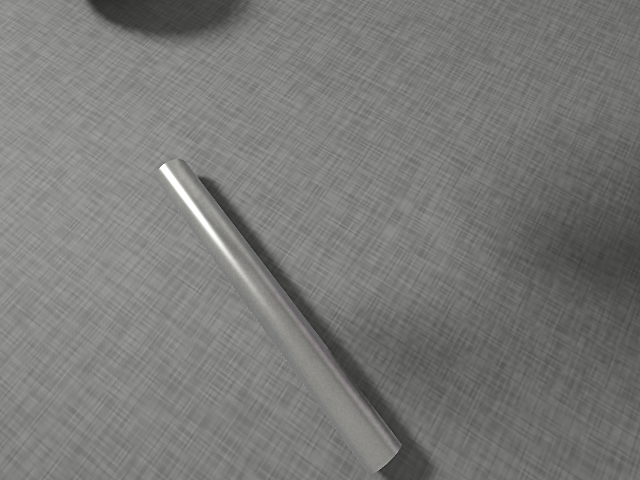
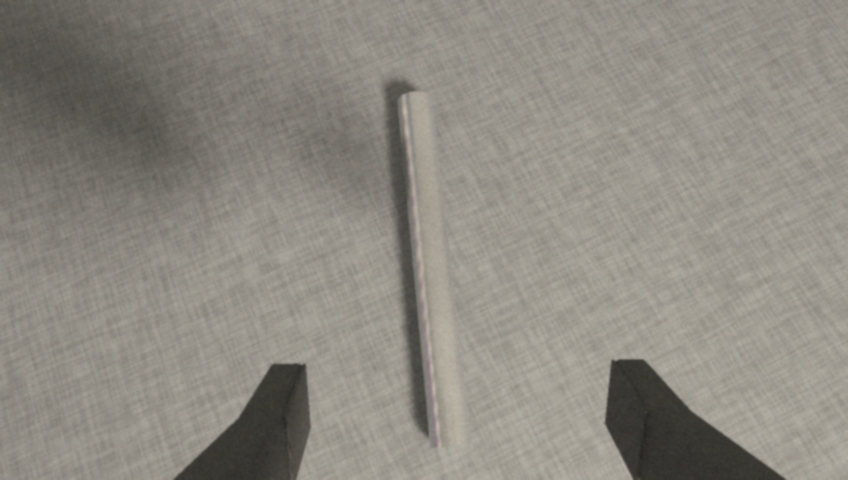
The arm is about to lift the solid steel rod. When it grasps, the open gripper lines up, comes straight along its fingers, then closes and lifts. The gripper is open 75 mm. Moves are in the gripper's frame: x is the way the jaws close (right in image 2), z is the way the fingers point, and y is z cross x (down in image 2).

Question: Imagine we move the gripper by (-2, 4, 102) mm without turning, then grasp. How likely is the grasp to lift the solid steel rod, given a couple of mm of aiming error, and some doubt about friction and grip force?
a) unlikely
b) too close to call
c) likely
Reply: b
